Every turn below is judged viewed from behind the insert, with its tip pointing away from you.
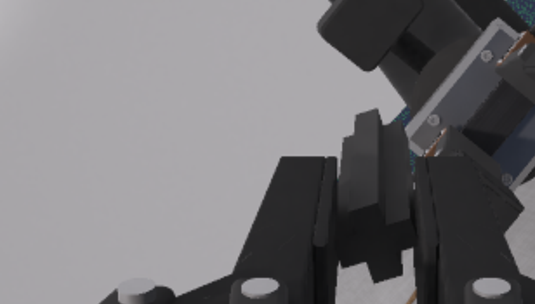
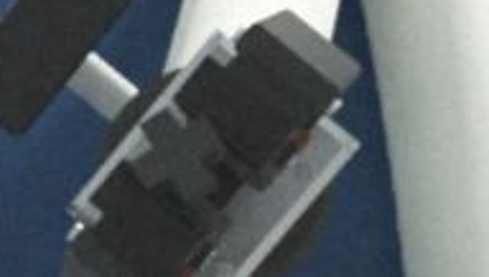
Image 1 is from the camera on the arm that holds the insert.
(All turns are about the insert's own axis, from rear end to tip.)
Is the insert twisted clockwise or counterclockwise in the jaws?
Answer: counterclockwise

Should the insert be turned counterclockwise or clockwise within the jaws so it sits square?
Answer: clockwise
